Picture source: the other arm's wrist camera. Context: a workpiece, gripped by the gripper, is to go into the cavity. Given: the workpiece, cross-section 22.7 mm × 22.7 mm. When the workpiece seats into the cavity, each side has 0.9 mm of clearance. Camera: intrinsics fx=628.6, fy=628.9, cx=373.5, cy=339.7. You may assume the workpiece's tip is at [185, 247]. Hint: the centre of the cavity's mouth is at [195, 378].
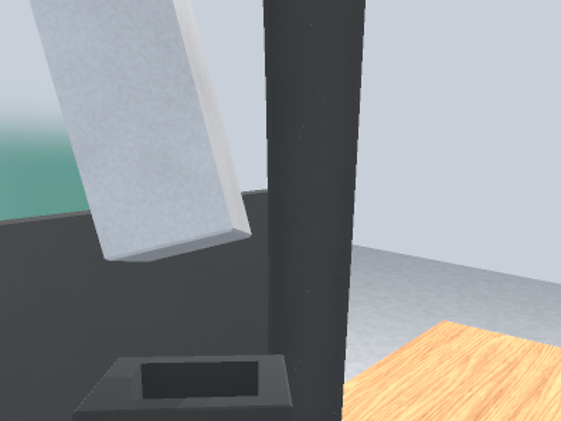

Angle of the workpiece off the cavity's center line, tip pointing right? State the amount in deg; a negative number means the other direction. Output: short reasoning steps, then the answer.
Tip at [185, 247]
30 mm back along its center line: [142, 88]
If it were straight, that would be at [179, 80]
The difference has a component of 38.7 px left
At about 5.78 px/mm, that's 38.7 / 5.78 = 6.7 mm
Its back end leans asin(6.7 / 30) = 13° that way, so its tip points right
Final answer: 13
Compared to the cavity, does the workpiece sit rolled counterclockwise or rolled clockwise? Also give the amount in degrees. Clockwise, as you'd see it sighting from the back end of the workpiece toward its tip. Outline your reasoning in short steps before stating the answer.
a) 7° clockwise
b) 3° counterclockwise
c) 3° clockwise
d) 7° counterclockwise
Across its tip, its midline runs from [130, 261] to [241, 234]
Matched to the cavity, that would run from [128, 261] to [241, 235]
So it's rolled about 7° clockwise
Final answer: a
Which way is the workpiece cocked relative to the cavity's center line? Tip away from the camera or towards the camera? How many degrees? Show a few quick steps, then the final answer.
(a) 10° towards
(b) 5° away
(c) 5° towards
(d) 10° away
If it were straight, the workpiece would be seen about 85° from end-on
It's seen about 95° from end-on
Its back end leans 95 - 85 = 10° away from the camera, so its tip points towards the camera
Final answer: a
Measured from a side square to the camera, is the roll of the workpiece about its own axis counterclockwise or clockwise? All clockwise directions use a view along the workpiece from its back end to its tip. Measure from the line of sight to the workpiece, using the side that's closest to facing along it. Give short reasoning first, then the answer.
Across its tip, its midline runs from [130, 261] to [241, 234]
Square to the camera, that would run from [127, 260] to [241, 235]
So it's rolled about 13° clockwise
Final answer: Clockwise
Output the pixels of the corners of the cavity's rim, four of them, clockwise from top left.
[140, 363], [258, 361], [258, 395], [116, 400]
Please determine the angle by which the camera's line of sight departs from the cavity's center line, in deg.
74°
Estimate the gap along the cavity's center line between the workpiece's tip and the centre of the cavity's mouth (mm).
25.3 mm
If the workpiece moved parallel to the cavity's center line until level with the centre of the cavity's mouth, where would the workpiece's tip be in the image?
[190, 375]
